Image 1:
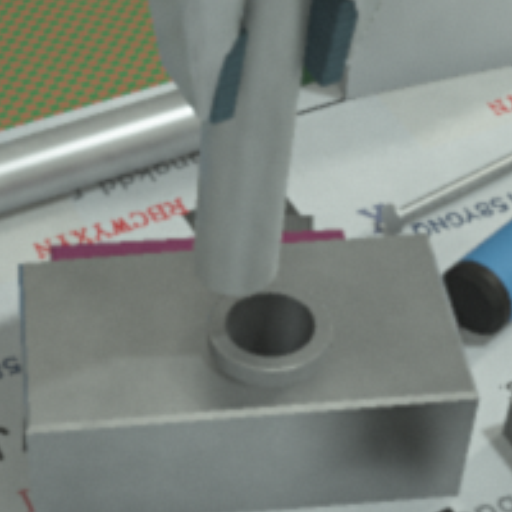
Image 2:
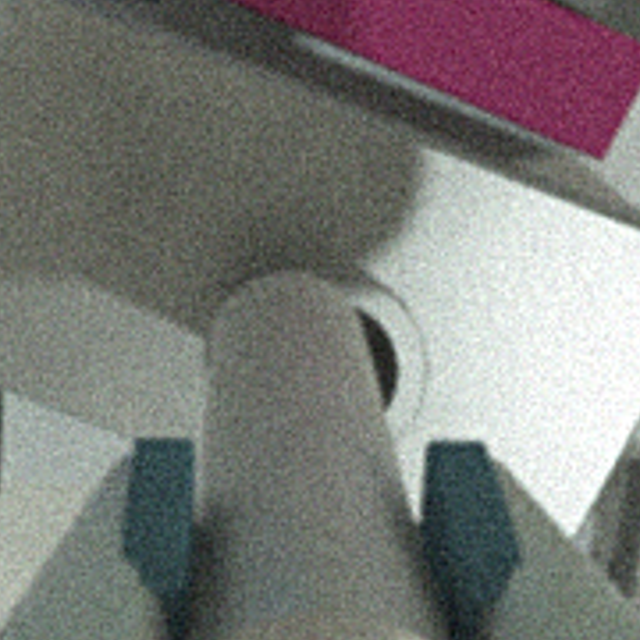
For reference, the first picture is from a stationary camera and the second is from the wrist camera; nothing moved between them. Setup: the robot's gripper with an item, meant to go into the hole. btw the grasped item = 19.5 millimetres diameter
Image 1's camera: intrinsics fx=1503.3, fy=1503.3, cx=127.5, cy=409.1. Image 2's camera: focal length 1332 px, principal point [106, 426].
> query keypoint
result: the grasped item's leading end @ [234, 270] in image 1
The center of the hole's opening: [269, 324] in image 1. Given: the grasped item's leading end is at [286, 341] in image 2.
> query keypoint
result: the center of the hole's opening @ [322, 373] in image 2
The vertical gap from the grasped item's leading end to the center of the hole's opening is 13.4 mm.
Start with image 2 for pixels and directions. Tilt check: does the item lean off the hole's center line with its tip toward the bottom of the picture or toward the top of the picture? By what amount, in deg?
Up, 4 degrees
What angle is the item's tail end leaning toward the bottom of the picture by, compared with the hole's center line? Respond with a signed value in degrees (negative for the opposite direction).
4
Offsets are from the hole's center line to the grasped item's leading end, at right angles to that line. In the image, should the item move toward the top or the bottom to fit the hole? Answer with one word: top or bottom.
bottom
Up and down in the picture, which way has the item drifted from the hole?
Up
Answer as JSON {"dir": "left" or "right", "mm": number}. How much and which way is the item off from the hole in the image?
{"dir": "left", "mm": 5.7}
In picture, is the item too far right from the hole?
No
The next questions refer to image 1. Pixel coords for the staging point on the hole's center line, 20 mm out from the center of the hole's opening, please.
[273, 261]
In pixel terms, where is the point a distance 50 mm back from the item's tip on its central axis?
[249, 103]
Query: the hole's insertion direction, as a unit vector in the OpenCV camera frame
[0.03, 0.66, 0.75]
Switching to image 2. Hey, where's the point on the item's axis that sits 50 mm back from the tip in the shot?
[301, 498]
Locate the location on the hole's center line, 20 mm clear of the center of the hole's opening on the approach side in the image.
[330, 413]
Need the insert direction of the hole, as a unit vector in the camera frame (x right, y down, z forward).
[0.10, -0.29, 0.95]
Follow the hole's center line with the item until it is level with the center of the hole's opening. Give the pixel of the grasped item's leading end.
[283, 319]
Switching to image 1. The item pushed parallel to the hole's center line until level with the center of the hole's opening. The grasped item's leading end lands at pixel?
[233, 311]
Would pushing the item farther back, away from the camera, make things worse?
Yes
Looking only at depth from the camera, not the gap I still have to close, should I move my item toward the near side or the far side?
Toward the near side.
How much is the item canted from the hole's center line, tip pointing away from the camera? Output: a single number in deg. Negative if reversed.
4
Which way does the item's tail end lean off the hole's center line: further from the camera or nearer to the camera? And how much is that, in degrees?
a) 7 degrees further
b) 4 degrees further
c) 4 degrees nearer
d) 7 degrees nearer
c
